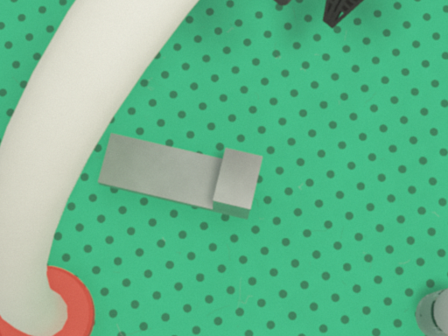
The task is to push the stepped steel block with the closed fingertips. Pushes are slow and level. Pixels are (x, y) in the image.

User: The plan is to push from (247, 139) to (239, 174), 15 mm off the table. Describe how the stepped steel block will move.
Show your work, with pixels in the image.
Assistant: In the image, it goes mostly down.
The center of mass is at (205, 179).
The push's line passes right of the center of mass.
Pushing down, right of the center of mass, turns it clockwise.
Answer: It slides, and turns clockwise by about 10° (seen from above).
